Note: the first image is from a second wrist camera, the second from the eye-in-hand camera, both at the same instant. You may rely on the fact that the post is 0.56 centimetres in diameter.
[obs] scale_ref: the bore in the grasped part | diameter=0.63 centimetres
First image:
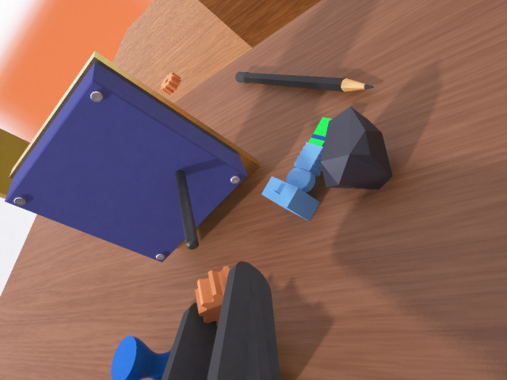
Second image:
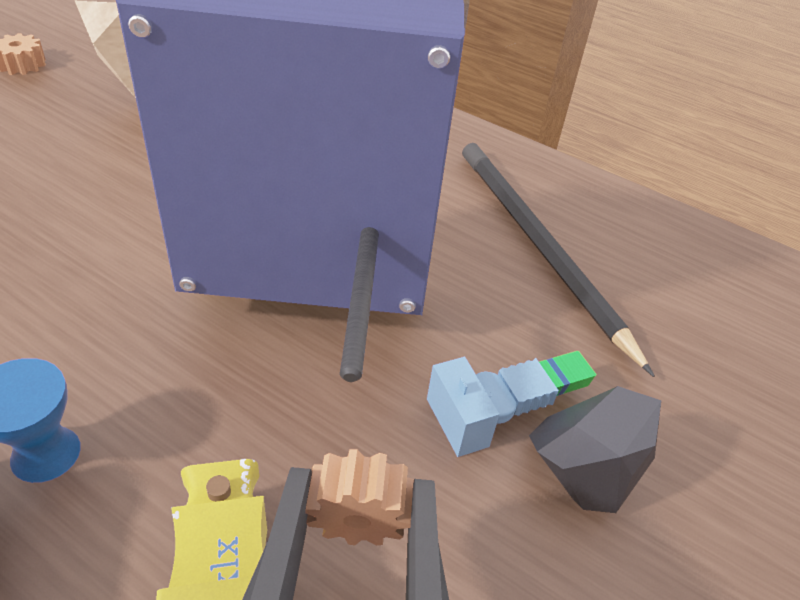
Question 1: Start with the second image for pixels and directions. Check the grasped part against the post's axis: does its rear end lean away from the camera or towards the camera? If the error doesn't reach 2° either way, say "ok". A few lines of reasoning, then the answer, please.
If it were straight, the grasped part would be seen about 59° from end-on
It's seen about 60° from end-on
Its rear end leans 60 - 59 = 1° away from the camera, so its leading end points towards the camera
Final answer: ok
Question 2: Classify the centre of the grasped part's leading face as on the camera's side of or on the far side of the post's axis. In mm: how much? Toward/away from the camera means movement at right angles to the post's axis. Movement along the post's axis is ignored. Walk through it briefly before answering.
The second image: leading end at [362, 477], post at [350, 377]
The first image: leading end at [223, 284], post at [192, 246]
Let g be the gap along the axis, d the offset away from the second image's camera, and s the offset to the right in the second image
s ≈ 5.8 mm
In the second image it looks 22.5 mm out along the axis: 0.78 g + 0.62 d - 0.01 s = 22.5
In the first image it looks 9.6 mm across the axis (right is positive): 0.68 d + 0.73 s = 9.6
Solving: g = 22.6 mm, d = 7.9 mm
Final answer: 7.9 mm to the far side
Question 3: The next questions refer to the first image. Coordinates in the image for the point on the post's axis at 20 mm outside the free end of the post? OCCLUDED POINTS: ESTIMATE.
[199, 282]
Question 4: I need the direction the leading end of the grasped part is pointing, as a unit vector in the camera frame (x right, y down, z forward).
[-0.24, -0.62, 0.75]
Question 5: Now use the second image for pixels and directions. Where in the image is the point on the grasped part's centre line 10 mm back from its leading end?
[357, 517]
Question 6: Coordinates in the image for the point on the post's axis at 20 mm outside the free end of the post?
[341, 446]
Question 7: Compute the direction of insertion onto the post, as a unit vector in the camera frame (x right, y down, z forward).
[0.06, -0.70, 0.71]
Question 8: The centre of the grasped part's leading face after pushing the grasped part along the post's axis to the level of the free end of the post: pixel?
[370, 399]
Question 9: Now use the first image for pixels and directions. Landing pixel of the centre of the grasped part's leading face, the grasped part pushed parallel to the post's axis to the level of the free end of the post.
[214, 245]
